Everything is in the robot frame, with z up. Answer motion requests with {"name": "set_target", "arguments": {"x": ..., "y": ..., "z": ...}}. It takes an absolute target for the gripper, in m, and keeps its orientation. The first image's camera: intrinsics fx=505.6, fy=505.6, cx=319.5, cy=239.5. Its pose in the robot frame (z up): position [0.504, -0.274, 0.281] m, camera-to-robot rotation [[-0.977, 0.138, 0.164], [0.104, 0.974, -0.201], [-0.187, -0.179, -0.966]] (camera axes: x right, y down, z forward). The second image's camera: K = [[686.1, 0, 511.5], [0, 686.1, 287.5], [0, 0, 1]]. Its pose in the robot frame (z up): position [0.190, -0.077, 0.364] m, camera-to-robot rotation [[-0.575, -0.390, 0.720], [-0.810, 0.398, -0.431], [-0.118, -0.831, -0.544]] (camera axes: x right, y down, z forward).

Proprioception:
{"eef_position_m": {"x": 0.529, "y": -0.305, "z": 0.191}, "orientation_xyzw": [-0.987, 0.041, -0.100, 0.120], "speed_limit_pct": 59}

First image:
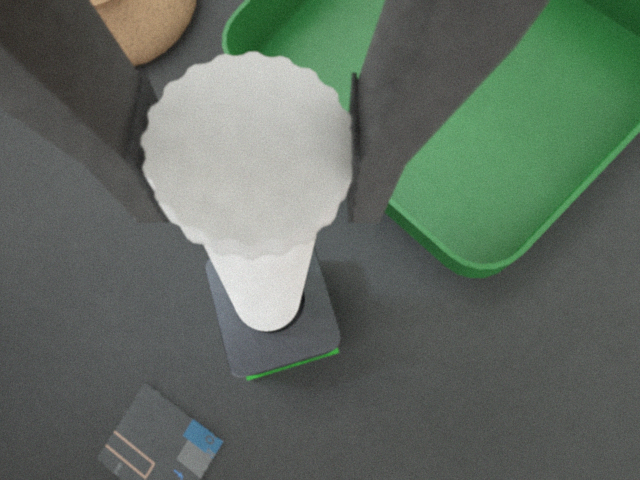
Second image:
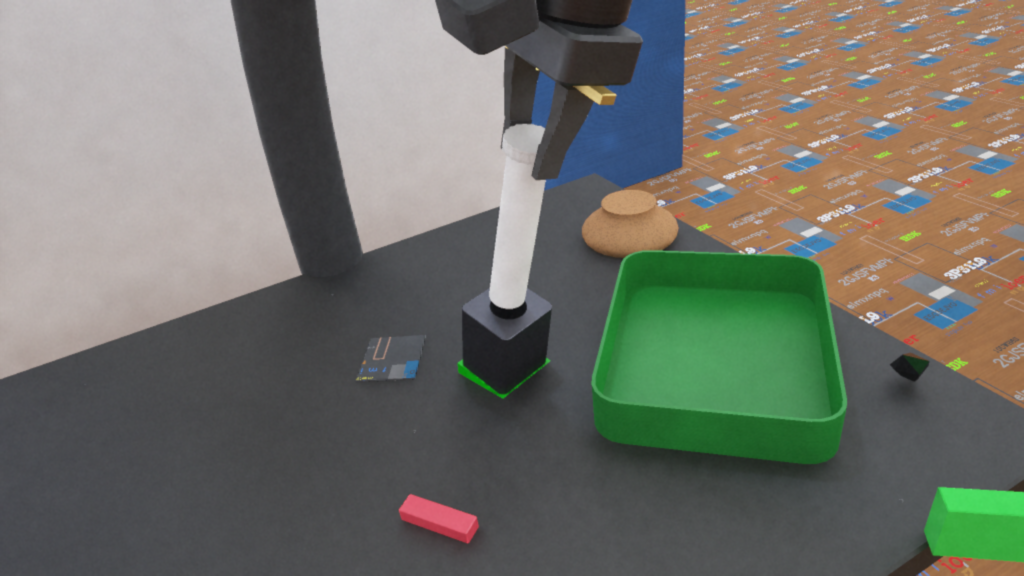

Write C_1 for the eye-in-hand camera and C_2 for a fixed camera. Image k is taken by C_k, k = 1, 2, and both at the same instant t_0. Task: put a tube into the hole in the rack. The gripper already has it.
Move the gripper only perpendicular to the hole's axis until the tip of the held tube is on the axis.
{"name": "set_target", "arguments": {"x": 0.528, "y": -0.306, "z": 0.191}}
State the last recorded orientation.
[-0.987, 0.041, -0.100, 0.120]
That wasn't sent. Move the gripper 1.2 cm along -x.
{"name": "set_target", "arguments": {"x": 0.517, "y": -0.305, "z": 0.191}}
